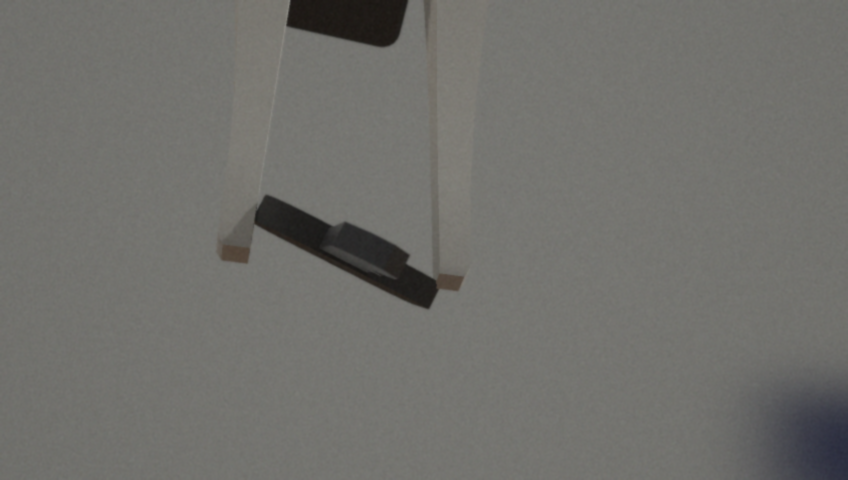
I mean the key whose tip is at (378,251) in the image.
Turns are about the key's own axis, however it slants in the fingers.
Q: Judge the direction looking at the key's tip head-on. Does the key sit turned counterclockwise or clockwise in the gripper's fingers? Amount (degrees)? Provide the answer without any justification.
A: 19° clockwise

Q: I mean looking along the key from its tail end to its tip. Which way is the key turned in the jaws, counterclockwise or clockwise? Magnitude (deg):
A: 19° counterclockwise

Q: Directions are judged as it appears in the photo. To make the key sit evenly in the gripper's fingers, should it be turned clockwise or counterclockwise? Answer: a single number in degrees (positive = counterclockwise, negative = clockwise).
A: +19

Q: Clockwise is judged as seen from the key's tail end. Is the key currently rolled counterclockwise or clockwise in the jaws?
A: Counterclockwise
